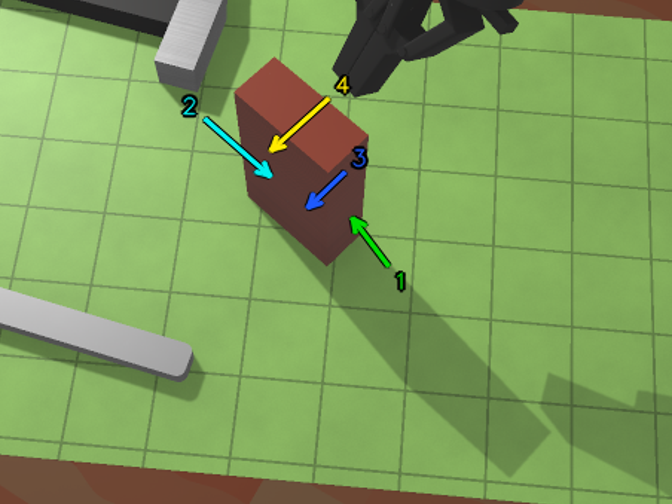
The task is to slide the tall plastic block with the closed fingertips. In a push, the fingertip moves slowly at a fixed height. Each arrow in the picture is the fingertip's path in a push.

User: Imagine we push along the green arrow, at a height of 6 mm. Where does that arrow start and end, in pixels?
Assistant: From (387, 265) to (352, 218)

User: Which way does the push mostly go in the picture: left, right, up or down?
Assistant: up

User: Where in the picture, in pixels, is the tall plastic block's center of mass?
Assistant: (302, 168)

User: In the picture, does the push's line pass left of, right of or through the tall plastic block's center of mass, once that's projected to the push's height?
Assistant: Right of it

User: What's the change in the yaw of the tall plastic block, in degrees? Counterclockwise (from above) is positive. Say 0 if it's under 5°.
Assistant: 14
